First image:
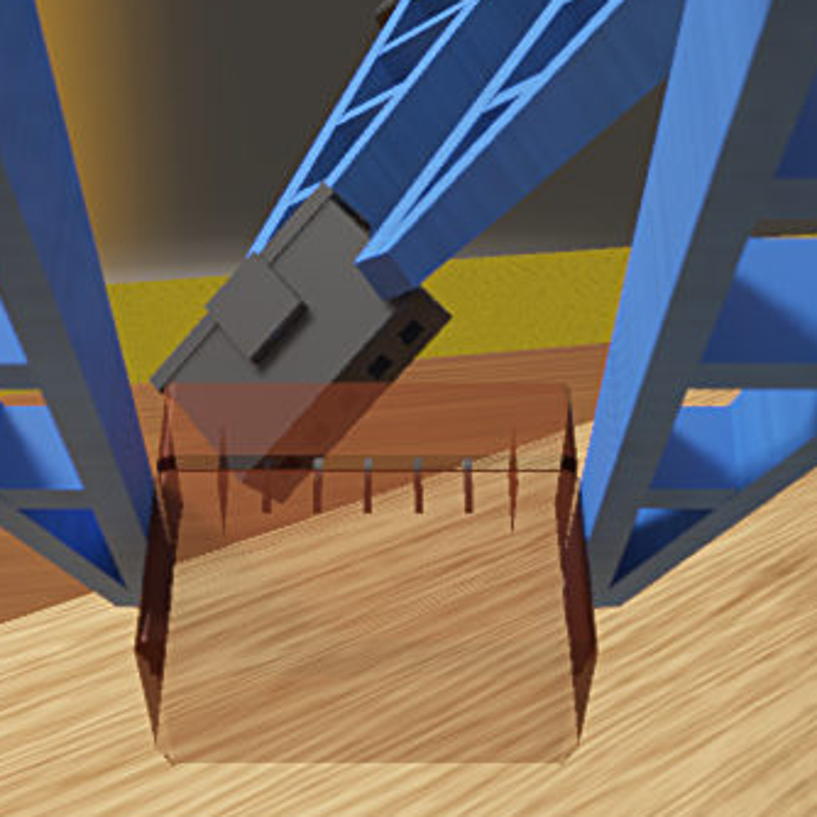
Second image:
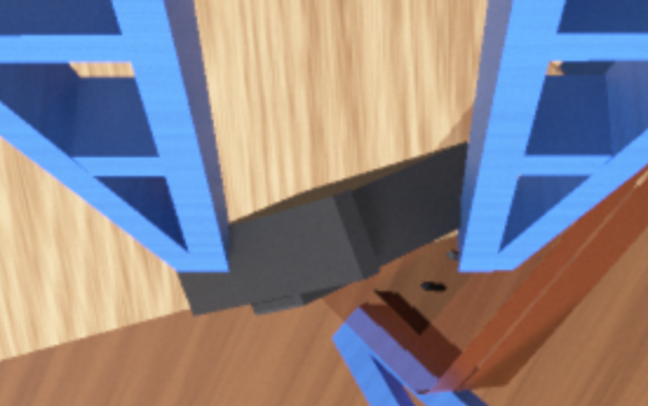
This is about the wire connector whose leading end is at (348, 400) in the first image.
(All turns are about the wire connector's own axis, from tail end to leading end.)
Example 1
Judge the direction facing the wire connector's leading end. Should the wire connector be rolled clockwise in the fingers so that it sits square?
No
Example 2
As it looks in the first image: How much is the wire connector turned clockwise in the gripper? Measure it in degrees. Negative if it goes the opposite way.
29
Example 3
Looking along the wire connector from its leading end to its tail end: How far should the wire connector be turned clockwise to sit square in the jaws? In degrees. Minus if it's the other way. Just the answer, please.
-29
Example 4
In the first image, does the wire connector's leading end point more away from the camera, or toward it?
Toward
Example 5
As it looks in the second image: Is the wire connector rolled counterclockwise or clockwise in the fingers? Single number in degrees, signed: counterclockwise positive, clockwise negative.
29
